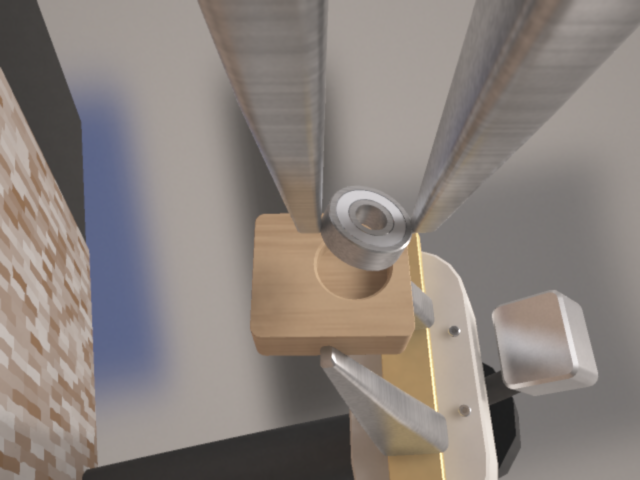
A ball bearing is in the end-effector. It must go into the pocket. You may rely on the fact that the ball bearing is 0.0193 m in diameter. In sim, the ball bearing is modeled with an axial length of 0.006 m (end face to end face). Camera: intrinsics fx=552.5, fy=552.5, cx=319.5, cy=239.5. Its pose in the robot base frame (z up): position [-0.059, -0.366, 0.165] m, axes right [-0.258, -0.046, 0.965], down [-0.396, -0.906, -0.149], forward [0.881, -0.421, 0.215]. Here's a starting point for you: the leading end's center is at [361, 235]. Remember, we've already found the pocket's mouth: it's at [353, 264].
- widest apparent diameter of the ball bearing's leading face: 86 px
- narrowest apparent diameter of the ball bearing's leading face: 60 px
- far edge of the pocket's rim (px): [358, 232]
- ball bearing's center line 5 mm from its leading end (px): [369, 221]
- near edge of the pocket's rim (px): [348, 297]
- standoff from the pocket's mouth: 24 mm
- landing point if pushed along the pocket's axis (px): [354, 280]
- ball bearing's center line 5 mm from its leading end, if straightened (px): [363, 224]
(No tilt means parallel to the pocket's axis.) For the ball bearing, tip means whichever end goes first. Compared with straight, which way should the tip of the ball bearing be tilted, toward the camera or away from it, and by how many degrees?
Away from the camera, 15°
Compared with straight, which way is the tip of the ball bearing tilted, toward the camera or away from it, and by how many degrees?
Toward the camera, 15°
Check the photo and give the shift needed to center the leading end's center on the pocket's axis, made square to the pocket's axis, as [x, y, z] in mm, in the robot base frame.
[3.6, 2.8, 0.9]
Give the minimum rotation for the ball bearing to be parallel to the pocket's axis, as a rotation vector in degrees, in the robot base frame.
[-16, -11, 8]
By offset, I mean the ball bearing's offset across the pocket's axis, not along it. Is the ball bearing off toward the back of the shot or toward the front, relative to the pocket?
Toward the front
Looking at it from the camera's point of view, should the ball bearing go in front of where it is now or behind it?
behind
